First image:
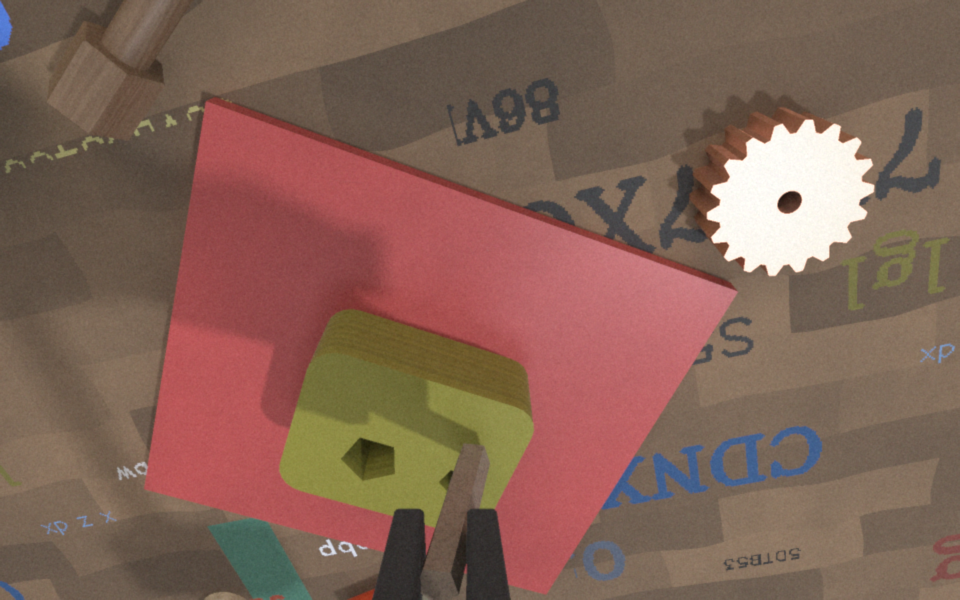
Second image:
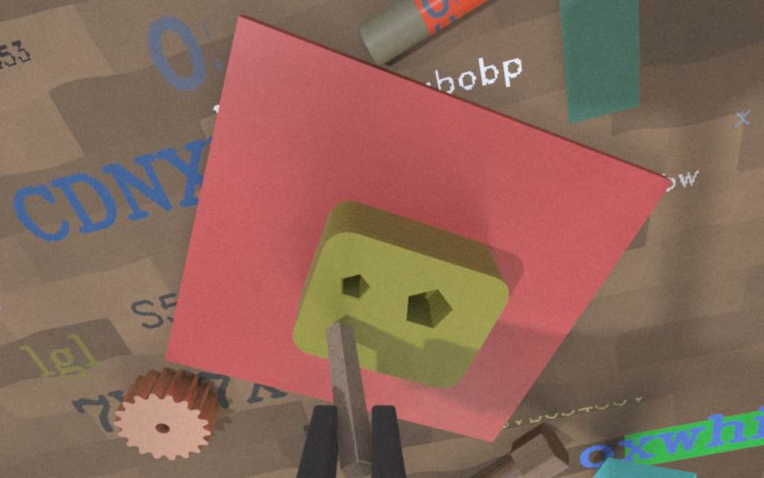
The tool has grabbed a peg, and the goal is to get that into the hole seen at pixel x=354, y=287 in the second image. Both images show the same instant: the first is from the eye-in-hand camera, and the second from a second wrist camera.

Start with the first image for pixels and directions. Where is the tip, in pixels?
[473, 456]
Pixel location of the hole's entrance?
[455, 484]
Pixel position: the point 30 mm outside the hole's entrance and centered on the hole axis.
[451, 560]
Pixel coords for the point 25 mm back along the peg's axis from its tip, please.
[459, 507]
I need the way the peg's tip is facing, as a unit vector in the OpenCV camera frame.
[0.16, -0.33, 0.93]
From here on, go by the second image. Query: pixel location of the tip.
[339, 331]
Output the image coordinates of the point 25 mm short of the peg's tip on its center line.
[347, 387]
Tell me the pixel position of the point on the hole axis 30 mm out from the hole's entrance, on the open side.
[352, 341]
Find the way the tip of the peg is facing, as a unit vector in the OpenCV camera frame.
[-0.16, -0.60, 0.78]
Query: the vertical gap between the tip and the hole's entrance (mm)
5
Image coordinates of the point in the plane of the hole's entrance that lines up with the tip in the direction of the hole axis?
[340, 323]
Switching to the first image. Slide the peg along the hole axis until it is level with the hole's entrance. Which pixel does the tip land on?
[473, 445]
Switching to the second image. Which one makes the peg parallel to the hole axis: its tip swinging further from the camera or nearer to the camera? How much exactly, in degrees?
8 deg further
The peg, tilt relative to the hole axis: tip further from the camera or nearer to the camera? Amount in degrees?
8 deg nearer
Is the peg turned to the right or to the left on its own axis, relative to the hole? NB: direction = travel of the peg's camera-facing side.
left
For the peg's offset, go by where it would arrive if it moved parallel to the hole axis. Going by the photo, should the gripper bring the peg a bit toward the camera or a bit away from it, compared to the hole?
A bit toward the camera, 16 mm.
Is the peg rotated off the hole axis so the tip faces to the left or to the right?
left
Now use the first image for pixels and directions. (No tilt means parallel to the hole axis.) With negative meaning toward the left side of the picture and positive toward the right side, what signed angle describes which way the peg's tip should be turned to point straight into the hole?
-9°
